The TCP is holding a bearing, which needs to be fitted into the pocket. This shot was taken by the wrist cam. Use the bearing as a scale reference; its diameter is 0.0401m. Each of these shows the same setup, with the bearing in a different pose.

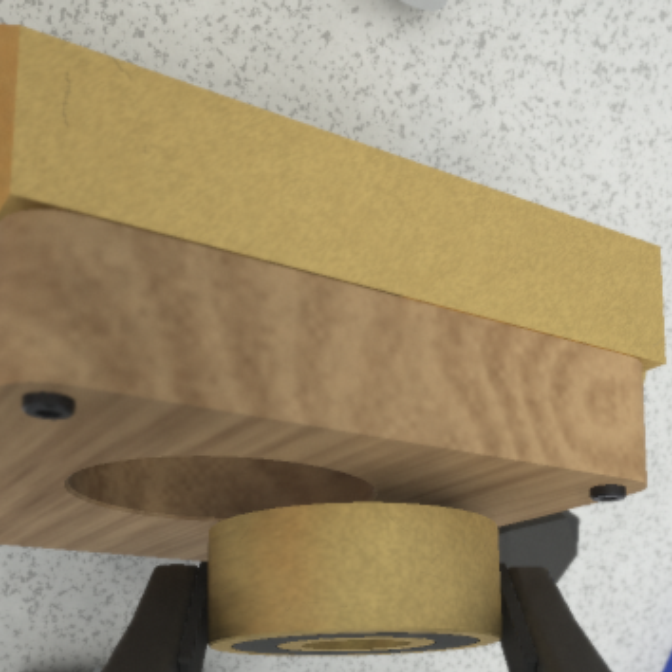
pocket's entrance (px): [224, 493]
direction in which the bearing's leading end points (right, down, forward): [-0.03, -0.98, 0.17]

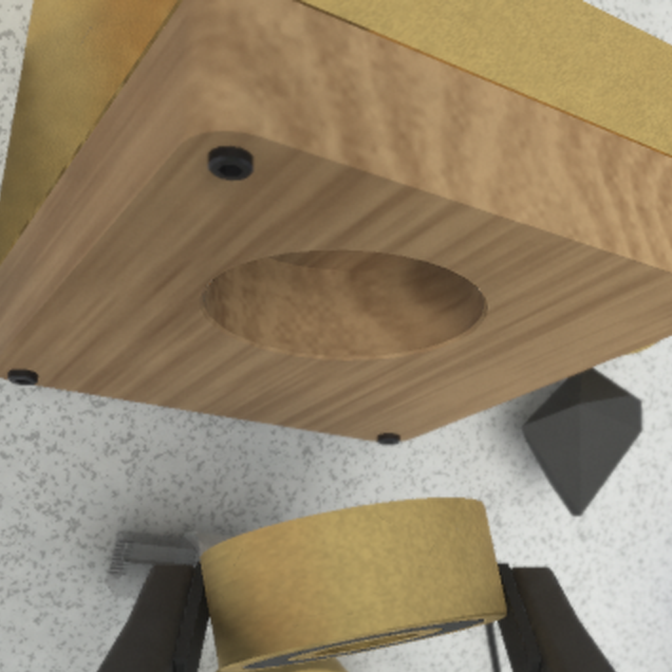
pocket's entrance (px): [344, 312]
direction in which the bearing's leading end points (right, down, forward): [-0.20, -0.97, 0.13]

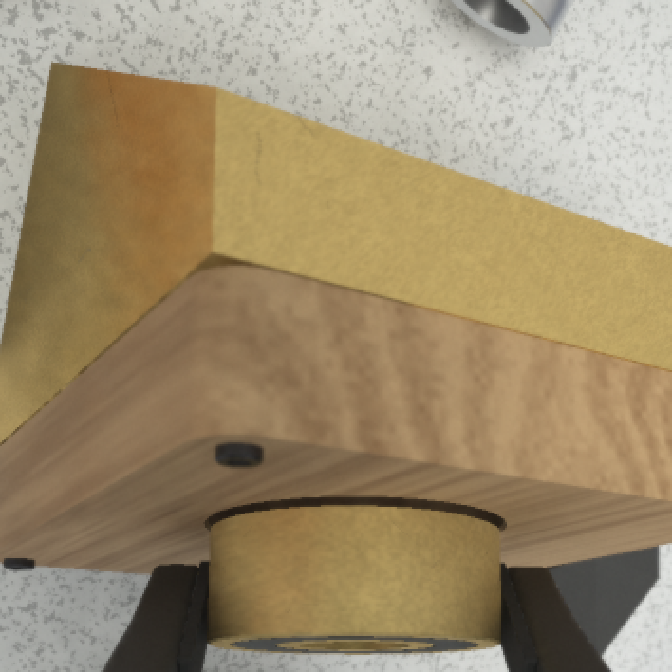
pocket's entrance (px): [356, 527]
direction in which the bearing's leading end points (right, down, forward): [0.00, -0.99, 0.16]
